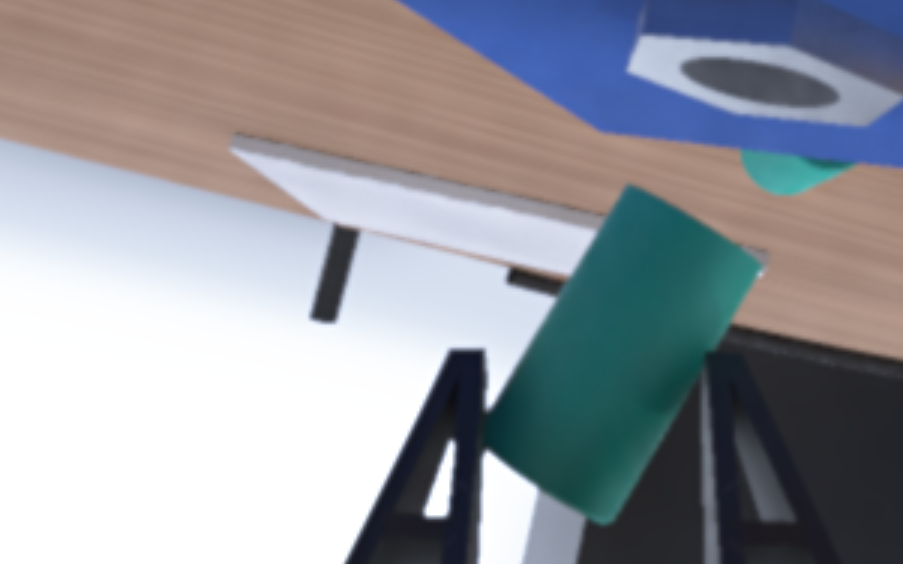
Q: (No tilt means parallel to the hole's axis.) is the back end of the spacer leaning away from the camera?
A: yes

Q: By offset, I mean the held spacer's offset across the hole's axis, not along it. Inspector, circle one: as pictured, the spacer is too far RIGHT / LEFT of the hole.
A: Left

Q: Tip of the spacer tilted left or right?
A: Right

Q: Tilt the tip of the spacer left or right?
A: Left
